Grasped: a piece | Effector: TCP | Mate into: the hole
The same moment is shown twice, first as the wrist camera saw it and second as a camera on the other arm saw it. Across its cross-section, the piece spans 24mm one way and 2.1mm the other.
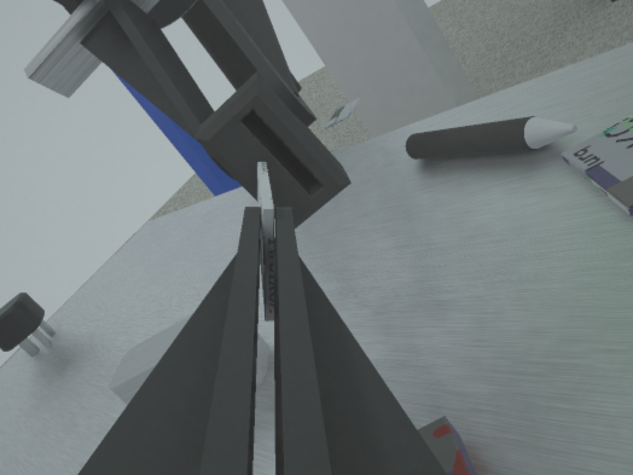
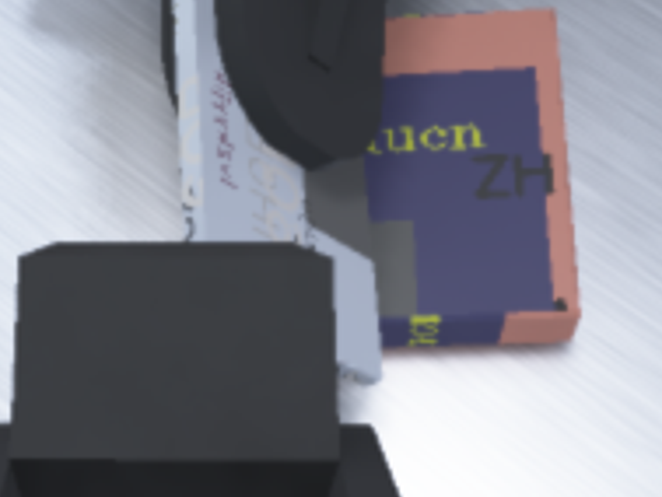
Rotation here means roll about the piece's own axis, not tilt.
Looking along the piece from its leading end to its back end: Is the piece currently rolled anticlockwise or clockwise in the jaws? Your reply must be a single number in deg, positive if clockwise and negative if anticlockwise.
2

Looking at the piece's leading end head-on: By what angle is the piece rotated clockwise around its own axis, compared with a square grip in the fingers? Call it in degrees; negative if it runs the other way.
2

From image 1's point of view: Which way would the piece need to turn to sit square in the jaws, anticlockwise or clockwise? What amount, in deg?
Clockwise, 2°
